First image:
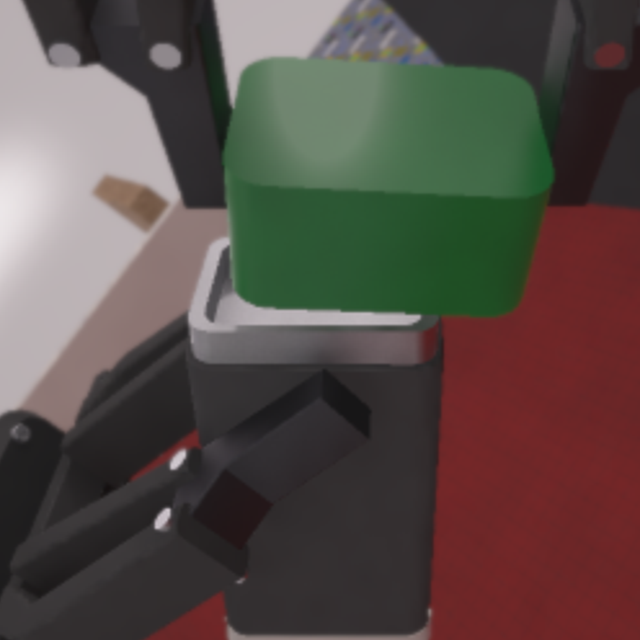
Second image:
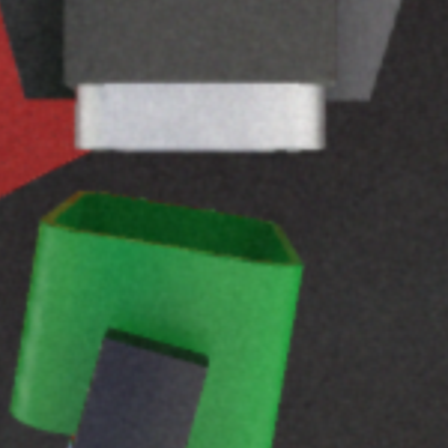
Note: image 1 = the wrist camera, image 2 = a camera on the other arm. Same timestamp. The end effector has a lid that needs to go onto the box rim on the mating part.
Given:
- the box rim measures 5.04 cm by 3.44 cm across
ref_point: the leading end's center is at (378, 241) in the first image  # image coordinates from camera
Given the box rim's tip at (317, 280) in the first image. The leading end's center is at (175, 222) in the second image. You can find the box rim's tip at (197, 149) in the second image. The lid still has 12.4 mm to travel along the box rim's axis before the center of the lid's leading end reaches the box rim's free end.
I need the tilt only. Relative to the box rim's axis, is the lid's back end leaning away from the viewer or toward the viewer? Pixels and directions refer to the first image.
Toward
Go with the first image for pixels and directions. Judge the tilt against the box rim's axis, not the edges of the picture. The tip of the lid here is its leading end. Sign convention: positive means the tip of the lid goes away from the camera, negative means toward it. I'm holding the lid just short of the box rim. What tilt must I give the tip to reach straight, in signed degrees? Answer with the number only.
-10
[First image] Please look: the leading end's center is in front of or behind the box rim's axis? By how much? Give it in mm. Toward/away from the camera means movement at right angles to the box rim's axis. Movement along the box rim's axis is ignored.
In front, 4.2 mm
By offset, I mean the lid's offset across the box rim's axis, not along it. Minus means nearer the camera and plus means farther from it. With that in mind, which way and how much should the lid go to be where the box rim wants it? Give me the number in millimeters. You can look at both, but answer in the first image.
+4.2 mm
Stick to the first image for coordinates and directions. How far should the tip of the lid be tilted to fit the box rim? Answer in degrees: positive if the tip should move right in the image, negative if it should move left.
+3°
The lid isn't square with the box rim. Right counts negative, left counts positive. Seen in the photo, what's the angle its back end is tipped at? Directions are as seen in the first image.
-3°
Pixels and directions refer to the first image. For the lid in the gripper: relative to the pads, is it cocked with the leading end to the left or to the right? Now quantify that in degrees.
Left, 4 deg
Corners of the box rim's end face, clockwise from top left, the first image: (212, 236), (432, 237), (440, 332), (183, 331)
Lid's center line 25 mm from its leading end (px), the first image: (387, 140)
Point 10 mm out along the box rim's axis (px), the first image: (315, 241)
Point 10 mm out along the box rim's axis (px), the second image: (197, 213)
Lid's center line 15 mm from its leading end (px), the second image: (161, 308)
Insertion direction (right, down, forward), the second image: [0.00, -1.00, 0.01]
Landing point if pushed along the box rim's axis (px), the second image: (175, 150)
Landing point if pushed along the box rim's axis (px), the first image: (378, 290)
